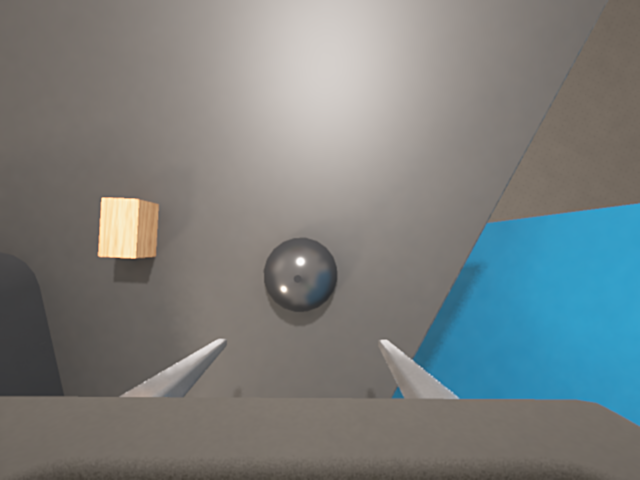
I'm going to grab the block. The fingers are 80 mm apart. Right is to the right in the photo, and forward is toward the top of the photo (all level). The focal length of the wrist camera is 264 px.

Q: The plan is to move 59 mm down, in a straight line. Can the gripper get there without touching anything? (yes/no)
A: no

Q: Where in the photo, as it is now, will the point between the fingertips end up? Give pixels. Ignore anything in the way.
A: [308, 313]

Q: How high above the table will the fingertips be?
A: -12 mm
